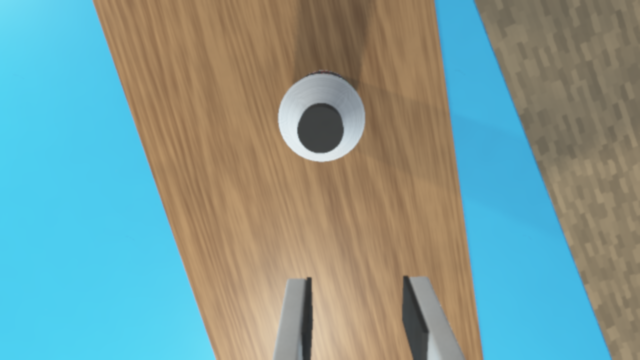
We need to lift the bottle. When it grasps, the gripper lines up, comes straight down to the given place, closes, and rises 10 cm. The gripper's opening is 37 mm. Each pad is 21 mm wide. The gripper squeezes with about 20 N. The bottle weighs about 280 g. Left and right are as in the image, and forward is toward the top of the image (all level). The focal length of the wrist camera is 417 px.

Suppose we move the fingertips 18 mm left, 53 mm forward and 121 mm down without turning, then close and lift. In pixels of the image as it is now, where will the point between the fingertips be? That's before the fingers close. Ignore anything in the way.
[319, 126]

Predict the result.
It's held firmly, and lifts cleanly.
